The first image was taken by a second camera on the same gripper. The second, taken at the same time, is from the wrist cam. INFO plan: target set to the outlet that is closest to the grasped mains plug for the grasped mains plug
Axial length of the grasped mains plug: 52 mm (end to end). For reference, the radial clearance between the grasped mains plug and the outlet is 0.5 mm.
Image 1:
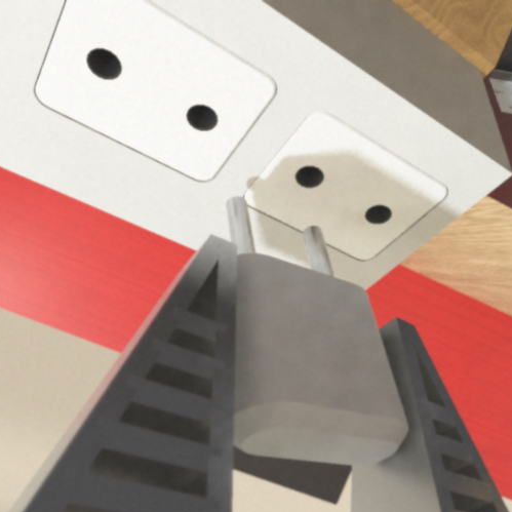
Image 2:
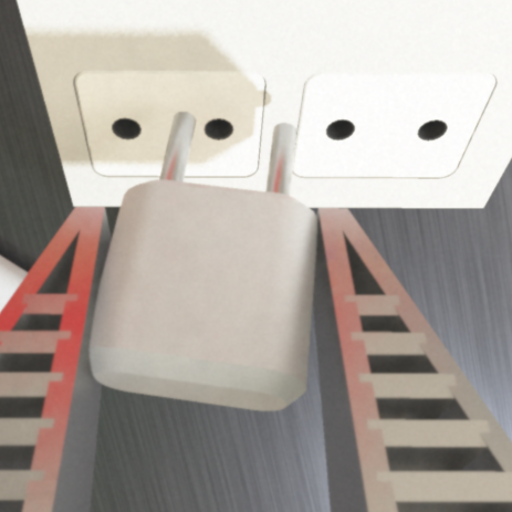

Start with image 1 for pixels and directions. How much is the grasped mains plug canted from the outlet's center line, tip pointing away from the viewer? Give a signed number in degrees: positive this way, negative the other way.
0
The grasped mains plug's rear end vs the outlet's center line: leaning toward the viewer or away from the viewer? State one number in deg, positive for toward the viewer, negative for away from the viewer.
0
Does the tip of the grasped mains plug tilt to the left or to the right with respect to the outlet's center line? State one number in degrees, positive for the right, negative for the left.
-10
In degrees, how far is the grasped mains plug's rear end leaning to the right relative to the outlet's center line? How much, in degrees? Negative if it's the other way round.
+10
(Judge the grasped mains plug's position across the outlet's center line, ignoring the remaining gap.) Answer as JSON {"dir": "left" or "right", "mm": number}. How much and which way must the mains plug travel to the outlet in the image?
{"dir": "right", "mm": 14.9}
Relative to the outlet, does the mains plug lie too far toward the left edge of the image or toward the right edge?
It lies too far toward the left edge.
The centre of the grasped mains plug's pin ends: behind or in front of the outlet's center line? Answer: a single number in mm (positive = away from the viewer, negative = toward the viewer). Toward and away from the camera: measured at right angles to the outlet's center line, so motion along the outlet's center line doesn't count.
-0.6
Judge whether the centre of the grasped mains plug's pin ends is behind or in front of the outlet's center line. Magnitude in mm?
0.6 mm in front
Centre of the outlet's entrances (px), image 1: [345, 196]
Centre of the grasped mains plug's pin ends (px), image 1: [275, 217]
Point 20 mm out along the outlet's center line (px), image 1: [349, 266]
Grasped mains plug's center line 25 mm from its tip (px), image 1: [295, 311]
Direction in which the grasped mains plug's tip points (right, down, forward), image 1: [-0.18, -0.79, 0.59]
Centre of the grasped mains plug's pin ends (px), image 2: [234, 122]
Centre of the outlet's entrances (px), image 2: [172, 129]
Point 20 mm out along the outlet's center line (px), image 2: [168, 204]
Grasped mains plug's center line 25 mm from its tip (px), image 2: [215, 235]
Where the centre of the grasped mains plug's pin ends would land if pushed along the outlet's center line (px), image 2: [234, 98]
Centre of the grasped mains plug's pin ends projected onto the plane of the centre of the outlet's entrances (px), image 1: [276, 195]
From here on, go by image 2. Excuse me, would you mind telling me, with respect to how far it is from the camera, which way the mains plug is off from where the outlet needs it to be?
Too near the camera
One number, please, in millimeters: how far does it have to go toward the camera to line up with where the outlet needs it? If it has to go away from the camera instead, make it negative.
-8.5 mm
